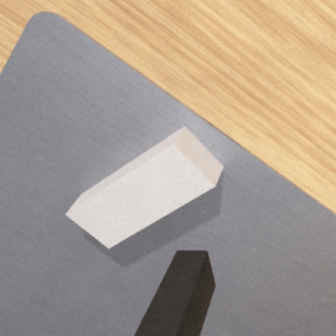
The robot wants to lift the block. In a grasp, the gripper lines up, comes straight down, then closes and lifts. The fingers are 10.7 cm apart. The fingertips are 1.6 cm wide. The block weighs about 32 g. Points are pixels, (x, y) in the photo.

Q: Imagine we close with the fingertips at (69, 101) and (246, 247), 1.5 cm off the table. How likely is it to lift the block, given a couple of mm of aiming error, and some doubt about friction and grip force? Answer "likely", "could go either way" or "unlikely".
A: could go either way
